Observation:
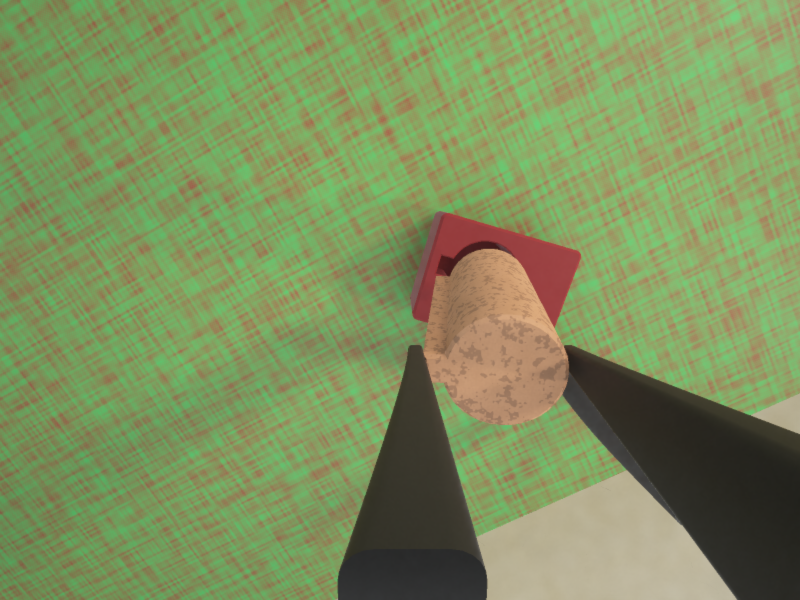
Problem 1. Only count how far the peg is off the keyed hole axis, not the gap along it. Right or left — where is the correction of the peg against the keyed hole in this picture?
Right
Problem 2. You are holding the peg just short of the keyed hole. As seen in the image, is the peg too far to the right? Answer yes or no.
No
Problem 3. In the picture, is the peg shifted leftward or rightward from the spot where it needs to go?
It's shifted leftward.
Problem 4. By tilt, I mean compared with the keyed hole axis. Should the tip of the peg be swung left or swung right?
It should be swung left.
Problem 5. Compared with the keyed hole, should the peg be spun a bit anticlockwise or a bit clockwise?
clockwise
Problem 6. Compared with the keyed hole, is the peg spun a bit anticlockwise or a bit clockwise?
anticlockwise
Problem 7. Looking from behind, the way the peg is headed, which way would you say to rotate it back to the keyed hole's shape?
Clockwise.
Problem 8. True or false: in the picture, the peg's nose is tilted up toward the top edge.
True
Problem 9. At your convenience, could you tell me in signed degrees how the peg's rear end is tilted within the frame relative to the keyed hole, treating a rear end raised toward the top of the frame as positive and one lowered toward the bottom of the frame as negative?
-7°
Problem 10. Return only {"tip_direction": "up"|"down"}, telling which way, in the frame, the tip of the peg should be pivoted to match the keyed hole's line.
{"tip_direction": "down"}
